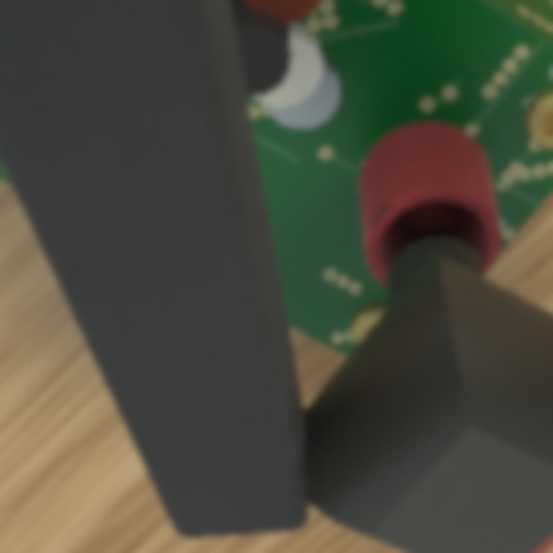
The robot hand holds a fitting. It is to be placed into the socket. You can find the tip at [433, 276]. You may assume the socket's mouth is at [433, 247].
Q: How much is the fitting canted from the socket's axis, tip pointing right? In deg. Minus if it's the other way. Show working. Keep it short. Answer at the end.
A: Tip at [433, 276]
30 mm back along its center line: [482, 503]
If it were straight, that would be at [464, 500]
The difference has a component of 16.7 px right
At about 12.54 px/mm, that's 16.7 / 12.54 = 1.3 mm
Its back end leans asin(1.3 / 30) = 2° that way, so its tip points left
Final answer: -2
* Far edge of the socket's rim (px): [439, 291]
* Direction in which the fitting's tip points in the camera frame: [-0.06, -0.75, 0.65]
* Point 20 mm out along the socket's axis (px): [453, 385]
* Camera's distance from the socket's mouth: 17.4 cm
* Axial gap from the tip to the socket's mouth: 4.2 mm
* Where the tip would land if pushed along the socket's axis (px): [430, 249]
